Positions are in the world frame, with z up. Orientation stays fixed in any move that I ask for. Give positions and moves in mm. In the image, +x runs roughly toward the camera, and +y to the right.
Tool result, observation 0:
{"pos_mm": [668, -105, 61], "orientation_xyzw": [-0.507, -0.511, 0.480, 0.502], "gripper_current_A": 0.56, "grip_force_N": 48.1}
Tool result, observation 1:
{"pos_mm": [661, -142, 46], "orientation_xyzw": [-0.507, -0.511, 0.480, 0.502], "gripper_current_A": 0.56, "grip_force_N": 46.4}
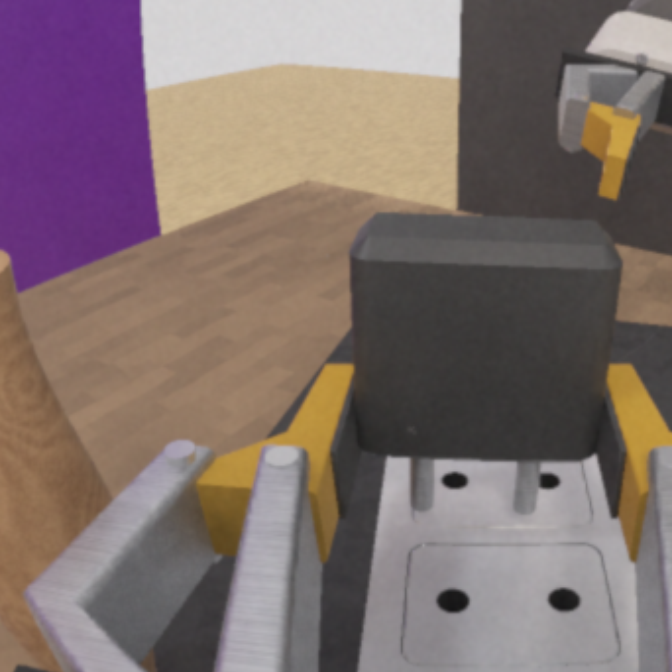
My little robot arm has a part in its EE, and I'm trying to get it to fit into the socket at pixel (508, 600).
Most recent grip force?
46.4 N
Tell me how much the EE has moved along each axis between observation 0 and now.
[-7, -37, -15]
